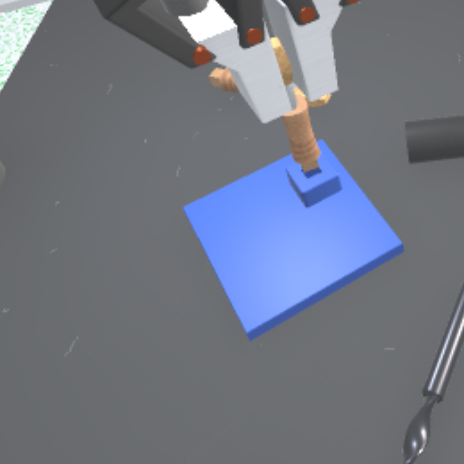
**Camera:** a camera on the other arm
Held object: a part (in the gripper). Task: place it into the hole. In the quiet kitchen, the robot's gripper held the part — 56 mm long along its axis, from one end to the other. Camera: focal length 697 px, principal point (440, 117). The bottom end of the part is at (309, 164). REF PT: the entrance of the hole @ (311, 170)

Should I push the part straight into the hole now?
No. Twist the part 9° counterclockwise, as seen from its top. Then push it straight in.
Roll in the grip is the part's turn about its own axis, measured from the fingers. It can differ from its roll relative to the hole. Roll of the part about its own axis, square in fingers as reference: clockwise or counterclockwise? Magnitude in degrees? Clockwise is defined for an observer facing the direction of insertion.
Unclear from this view: probably between 36° clockwise and 1° counterclockwise. I'd look again from closer, or from another side.
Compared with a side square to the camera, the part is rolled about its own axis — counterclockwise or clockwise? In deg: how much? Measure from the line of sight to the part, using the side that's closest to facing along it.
Unclear from this view: somewhere between 10° clockwise and 27° counterclockwise. A closer look or another angle would help.
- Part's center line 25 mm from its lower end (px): (294, 115)
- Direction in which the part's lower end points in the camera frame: [0.06, 0.71, 0.70]
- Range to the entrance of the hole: 25.9 cm
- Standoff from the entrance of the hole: 3 mm
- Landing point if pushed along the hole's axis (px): (311, 171)
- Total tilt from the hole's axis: 0°
